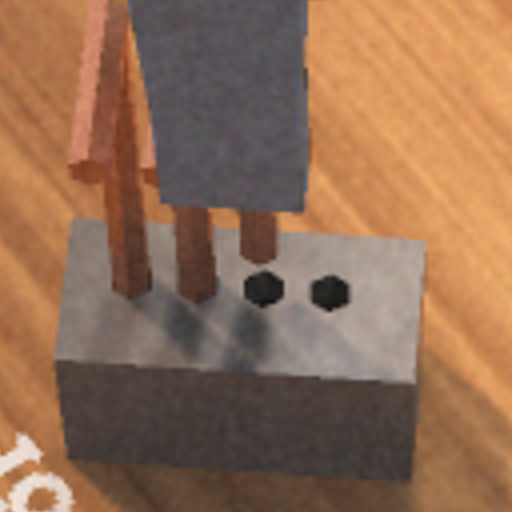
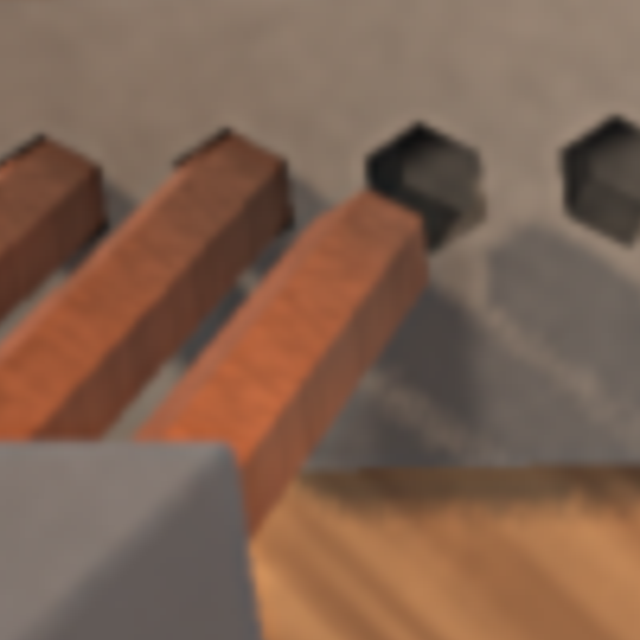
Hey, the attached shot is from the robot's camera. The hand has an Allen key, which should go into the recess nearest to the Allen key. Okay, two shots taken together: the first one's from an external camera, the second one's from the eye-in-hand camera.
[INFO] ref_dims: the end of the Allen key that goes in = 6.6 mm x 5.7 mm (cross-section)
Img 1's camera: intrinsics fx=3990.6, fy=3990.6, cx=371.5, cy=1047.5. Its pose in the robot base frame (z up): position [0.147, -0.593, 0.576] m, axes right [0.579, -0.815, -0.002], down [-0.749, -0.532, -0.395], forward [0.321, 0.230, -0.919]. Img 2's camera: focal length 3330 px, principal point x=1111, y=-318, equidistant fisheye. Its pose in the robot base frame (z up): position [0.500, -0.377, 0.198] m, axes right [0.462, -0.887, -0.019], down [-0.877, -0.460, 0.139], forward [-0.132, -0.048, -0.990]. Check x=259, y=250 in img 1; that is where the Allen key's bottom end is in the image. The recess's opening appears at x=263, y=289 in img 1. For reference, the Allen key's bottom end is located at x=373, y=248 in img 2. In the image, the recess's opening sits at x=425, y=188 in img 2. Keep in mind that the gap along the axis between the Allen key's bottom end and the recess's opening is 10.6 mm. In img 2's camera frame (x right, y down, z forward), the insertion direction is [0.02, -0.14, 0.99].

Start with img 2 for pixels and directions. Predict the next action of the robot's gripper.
It's lined up and straight, so guide it straight in.
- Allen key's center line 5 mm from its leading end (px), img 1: x=259, y=232
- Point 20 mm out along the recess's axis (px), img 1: x=260, y=216
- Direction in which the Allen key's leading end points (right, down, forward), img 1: [0.00, 0.39, 0.92]
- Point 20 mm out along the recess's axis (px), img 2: x=335, y=307
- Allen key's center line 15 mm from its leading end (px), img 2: x=298, y=346
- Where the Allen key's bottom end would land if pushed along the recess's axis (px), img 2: x=418, y=188
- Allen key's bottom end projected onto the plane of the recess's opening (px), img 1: x=261, y=288
